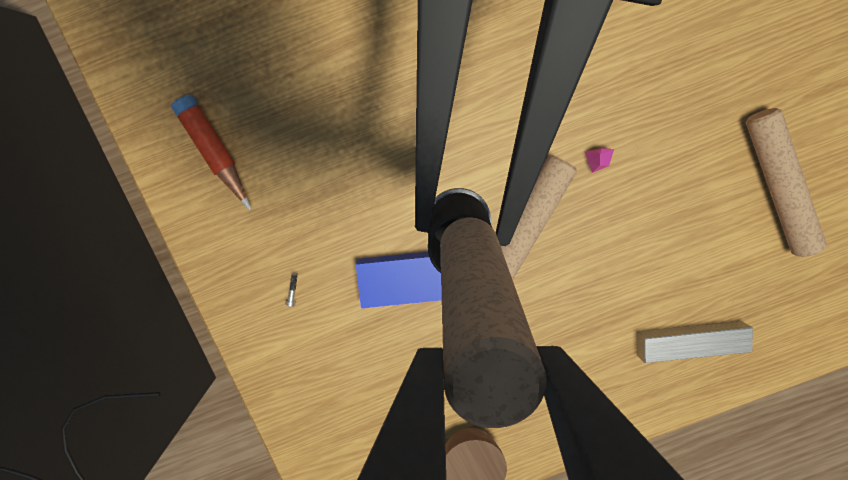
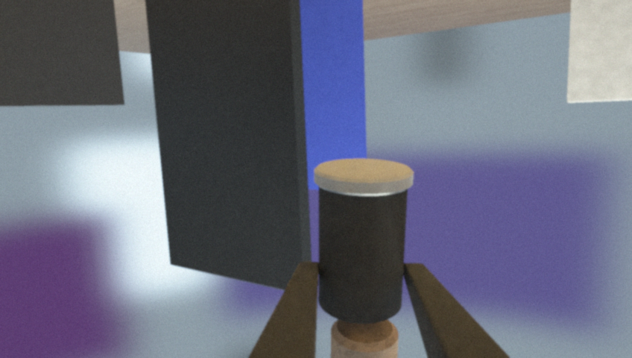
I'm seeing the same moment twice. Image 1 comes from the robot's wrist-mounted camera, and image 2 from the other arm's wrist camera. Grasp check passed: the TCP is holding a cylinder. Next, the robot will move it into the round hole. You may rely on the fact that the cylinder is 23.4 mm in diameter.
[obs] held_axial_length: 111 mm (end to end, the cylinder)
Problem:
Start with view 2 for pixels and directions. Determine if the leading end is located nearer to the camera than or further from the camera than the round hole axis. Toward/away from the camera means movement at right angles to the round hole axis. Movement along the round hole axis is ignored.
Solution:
nearer
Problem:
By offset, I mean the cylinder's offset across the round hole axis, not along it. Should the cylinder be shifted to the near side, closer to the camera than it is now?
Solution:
No
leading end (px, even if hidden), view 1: (469, 244)
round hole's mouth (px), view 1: (462, 248)
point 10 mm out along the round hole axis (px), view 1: (463, 255)
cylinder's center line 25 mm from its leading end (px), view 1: (472, 264)
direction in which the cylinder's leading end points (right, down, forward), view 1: [0.02, -0.28, 0.96]
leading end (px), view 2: (364, 326)
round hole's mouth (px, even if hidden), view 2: (359, 301)
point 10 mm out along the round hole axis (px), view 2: (359, 326)
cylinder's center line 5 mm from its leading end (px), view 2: (364, 338)
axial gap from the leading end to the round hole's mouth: 7.2 mm
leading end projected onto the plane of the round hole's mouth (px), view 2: (365, 307)
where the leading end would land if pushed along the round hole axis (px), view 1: (468, 239)
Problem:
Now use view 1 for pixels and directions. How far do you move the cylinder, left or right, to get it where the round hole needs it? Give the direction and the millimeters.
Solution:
2.9 mm left
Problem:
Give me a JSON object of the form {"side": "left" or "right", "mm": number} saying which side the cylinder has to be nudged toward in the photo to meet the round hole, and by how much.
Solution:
{"side": "left", "mm": 2.9}
